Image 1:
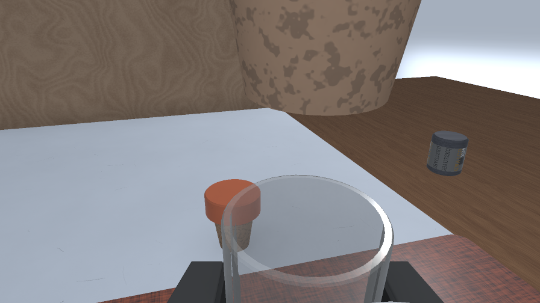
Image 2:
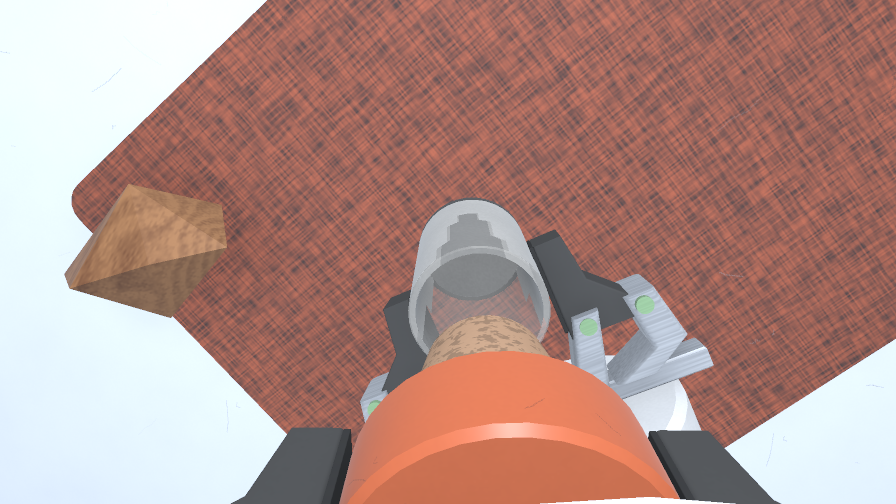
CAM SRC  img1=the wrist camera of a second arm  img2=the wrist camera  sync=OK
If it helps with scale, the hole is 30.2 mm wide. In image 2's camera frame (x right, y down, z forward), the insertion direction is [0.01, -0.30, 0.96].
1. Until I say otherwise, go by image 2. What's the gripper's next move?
It's lined up and straight, so guide it straight in.
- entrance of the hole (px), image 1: (305, 217)
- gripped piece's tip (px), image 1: (314, 90)
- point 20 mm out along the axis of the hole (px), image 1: (312, 124)
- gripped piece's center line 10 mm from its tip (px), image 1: (319, 27)
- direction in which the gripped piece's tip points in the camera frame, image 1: [-0.01, 0.90, 0.44]
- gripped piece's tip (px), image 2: (486, 371)
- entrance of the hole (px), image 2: (479, 314)
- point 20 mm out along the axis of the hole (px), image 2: (484, 356)
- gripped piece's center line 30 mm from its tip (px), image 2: (499, 483)
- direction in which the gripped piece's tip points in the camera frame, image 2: [0.01, -0.30, 0.96]
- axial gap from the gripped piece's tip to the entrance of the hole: 0.026 m
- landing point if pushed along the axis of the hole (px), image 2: (479, 313)
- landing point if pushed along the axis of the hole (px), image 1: (305, 216)
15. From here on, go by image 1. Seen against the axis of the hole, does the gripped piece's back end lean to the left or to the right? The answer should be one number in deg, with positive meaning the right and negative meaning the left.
0
